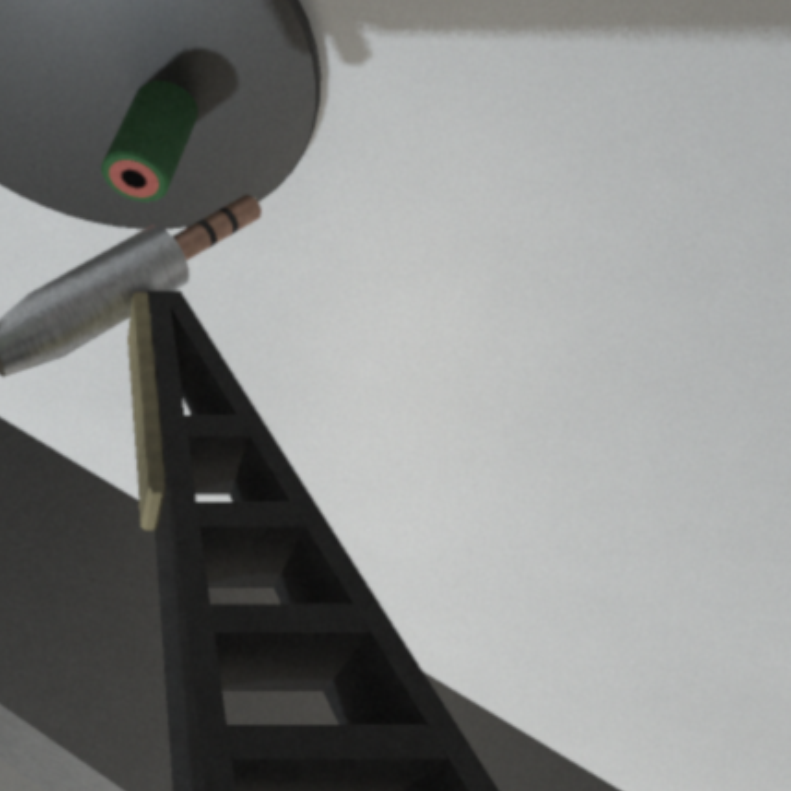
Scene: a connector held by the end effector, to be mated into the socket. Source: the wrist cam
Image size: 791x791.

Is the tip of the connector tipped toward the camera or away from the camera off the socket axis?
toward
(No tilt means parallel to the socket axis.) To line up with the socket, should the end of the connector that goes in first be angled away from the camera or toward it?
away
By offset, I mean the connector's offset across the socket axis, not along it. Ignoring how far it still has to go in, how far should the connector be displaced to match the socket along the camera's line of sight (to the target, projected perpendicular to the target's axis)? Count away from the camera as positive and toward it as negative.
+6.8 mm
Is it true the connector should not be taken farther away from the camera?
No
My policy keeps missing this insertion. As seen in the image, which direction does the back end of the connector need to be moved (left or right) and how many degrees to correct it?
Right, 34 degrees
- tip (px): (254, 205)
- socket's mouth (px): (133, 178)
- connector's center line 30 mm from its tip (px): (57, 318)
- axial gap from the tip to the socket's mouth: 2.5 mm
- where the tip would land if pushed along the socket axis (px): (259, 191)
